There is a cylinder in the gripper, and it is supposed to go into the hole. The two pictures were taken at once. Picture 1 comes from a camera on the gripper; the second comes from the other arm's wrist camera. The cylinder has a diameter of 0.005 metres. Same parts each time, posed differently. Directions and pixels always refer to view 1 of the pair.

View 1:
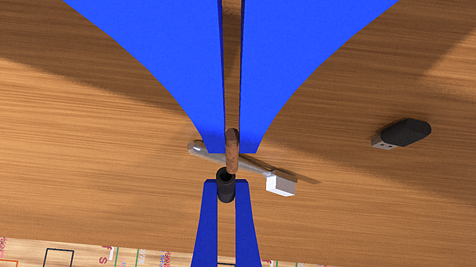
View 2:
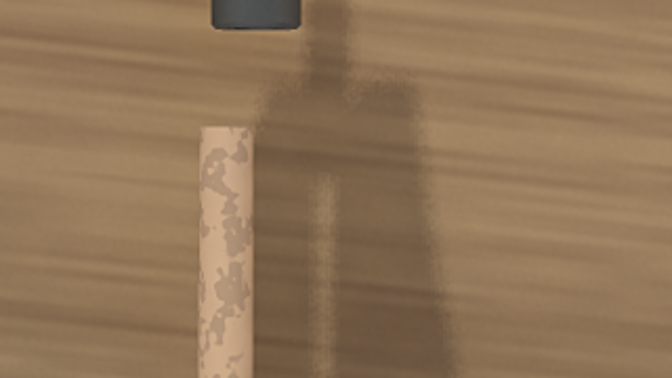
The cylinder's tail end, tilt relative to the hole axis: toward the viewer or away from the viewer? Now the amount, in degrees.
0 deg
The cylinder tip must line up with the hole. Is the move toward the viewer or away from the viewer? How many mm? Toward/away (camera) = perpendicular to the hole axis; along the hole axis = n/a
0 mm
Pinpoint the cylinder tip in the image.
(232, 168)
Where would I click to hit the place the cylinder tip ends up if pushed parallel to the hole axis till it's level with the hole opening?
(232, 175)
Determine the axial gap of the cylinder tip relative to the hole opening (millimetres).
9 mm

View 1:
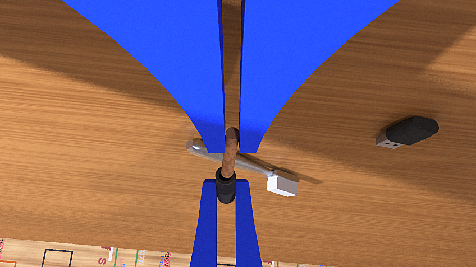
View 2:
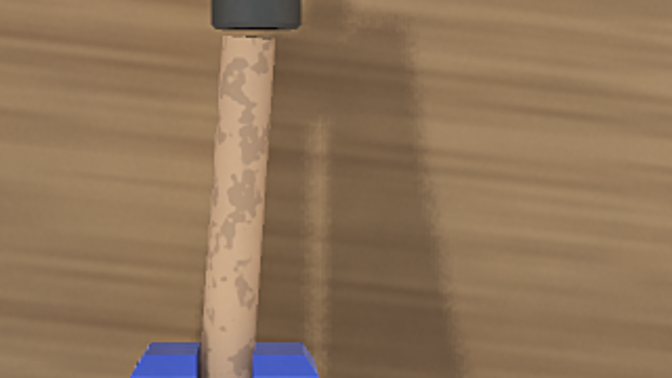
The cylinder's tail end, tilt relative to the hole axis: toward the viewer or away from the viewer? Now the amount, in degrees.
away, 3 deg
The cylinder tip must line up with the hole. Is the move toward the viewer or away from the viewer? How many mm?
toward, 1 mm
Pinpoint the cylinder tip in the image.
(227, 172)
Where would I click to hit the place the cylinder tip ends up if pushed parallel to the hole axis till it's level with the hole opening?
(227, 173)
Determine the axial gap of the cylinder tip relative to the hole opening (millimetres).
1 mm

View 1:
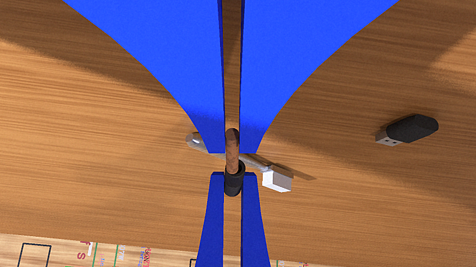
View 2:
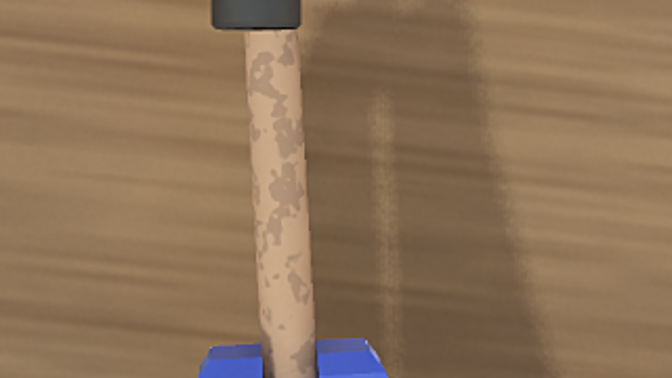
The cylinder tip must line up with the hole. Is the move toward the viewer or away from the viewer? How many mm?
away, 1 mm
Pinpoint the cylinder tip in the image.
(232, 168)
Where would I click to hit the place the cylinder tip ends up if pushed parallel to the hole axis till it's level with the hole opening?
(232, 168)
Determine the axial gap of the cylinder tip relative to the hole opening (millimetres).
0 mm

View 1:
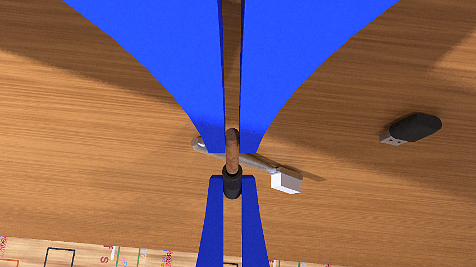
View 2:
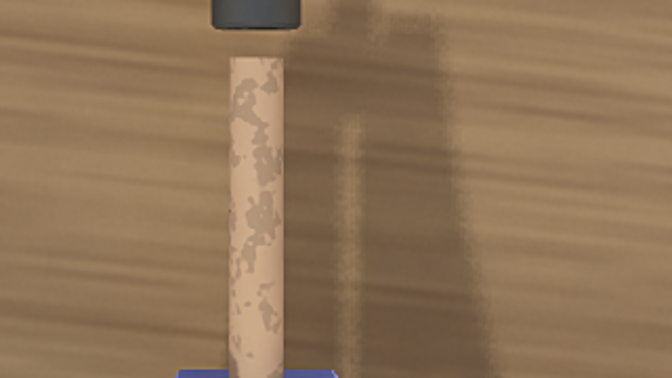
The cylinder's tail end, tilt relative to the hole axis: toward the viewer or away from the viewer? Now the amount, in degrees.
0 deg
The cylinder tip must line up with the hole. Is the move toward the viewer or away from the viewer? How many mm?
0 mm
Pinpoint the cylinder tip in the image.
(232, 168)
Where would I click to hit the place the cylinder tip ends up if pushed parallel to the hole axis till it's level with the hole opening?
(232, 170)
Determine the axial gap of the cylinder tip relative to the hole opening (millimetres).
3 mm

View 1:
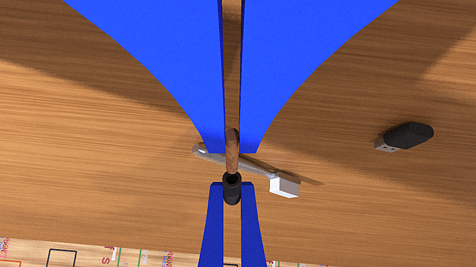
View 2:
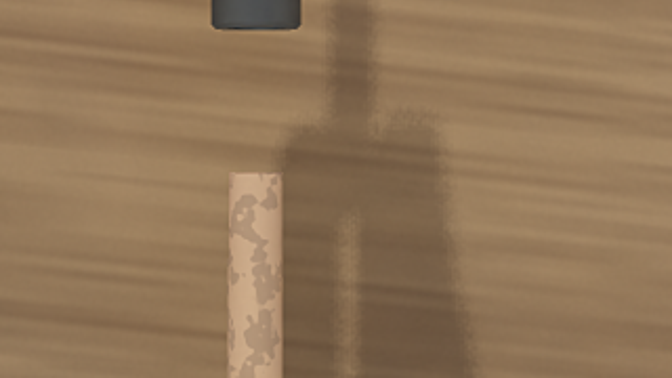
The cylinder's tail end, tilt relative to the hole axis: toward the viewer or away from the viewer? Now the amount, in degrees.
0 deg
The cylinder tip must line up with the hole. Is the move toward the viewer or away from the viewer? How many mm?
0 mm
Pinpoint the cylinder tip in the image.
(232, 168)
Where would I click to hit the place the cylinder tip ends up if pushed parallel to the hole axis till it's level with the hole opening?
(232, 178)
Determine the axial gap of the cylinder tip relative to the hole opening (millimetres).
13 mm

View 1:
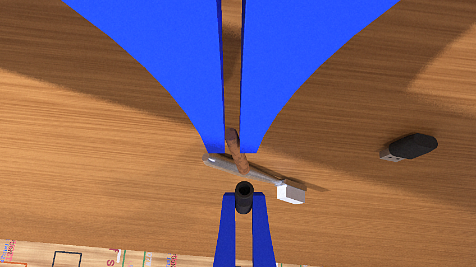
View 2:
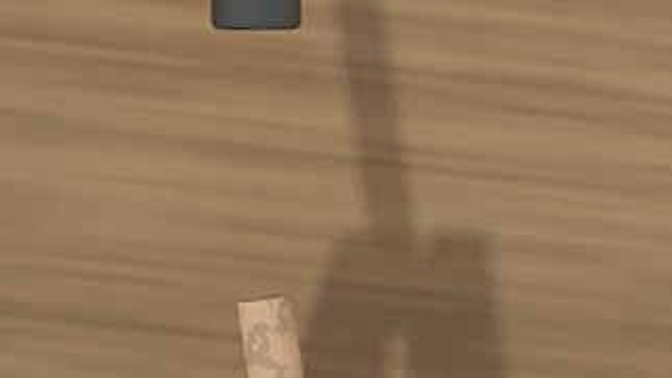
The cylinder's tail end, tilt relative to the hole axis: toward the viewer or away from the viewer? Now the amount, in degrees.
0 deg
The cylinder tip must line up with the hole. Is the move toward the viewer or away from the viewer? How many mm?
toward, 1 mm
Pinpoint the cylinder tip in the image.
(244, 169)
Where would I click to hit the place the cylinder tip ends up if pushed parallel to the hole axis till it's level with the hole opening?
(243, 187)
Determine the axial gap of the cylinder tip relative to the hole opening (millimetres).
25 mm
